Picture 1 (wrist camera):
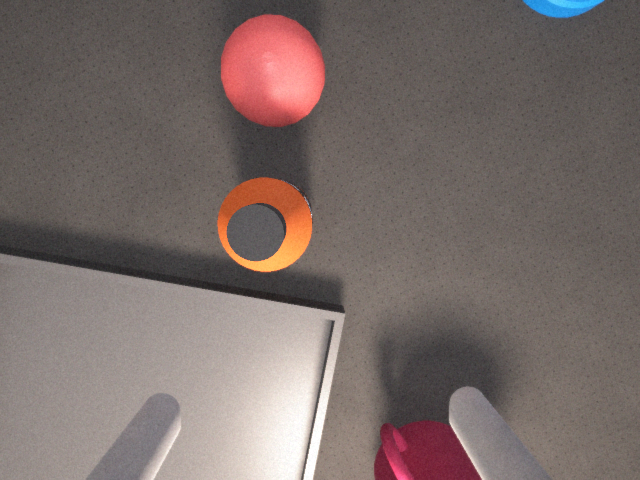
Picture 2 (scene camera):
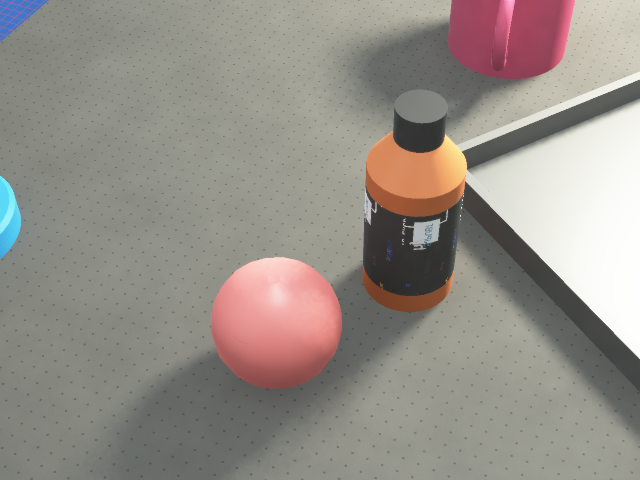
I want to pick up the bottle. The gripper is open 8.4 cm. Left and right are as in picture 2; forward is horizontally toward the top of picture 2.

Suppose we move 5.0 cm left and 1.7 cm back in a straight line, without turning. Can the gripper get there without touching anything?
Yes
